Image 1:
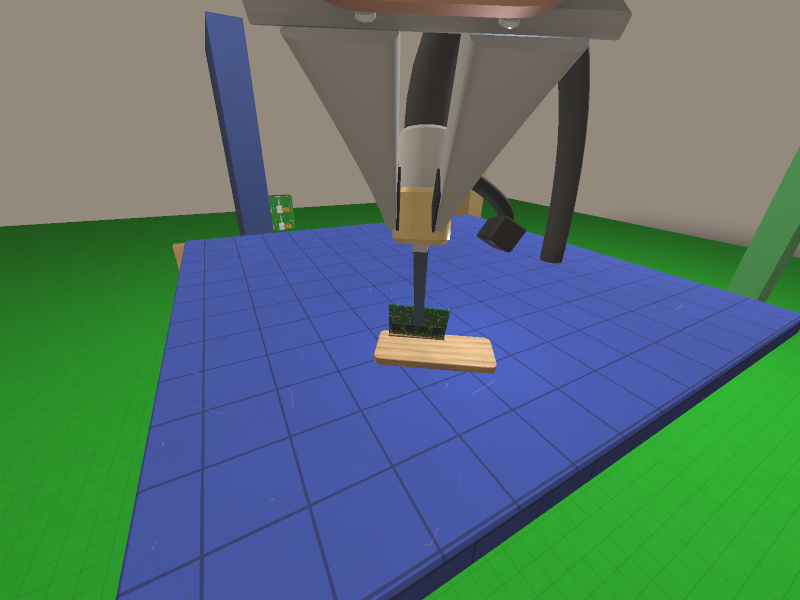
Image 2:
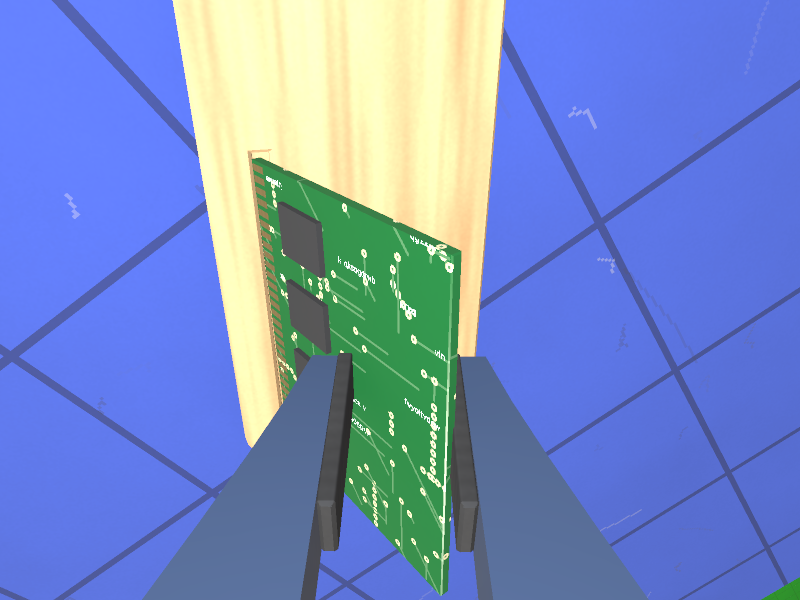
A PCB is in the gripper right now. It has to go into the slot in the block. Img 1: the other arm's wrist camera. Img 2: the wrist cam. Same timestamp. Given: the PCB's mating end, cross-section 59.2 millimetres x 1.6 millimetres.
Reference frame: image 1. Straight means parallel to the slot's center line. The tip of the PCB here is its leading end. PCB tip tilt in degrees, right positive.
-2

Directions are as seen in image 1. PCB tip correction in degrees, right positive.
2

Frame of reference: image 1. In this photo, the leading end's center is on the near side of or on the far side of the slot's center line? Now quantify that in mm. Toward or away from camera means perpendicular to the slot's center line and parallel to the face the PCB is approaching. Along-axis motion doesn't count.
0.7 mm to the far side

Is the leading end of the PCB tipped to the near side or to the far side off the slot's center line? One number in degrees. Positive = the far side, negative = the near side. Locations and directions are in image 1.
+25

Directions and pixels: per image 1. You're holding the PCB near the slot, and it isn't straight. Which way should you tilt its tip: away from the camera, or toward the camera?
toward
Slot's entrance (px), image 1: [416, 337]
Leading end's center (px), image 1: [416, 335]
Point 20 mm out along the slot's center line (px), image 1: [417, 321]
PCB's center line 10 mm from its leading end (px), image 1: [416, 330]
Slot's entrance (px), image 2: [277, 305]
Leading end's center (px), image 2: [274, 309]
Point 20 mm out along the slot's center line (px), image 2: [284, 366]
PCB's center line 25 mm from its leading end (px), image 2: [346, 368]
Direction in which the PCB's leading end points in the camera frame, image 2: [-0.61, -0.37, 0.69]
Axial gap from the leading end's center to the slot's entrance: 1.5 mm
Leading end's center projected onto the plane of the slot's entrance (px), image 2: [274, 305]
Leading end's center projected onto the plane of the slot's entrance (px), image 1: [416, 336]
